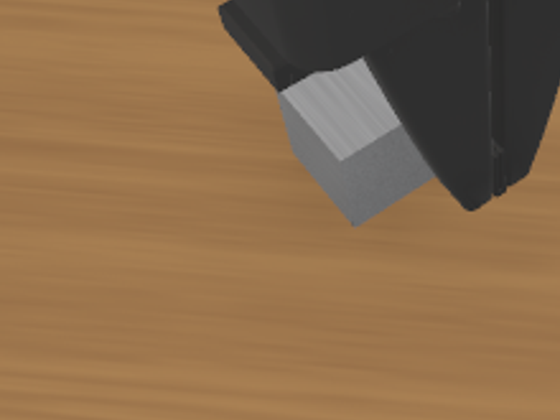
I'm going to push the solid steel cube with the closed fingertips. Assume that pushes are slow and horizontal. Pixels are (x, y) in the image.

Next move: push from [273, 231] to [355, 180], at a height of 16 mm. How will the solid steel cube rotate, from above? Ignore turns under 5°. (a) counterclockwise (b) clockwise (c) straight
a
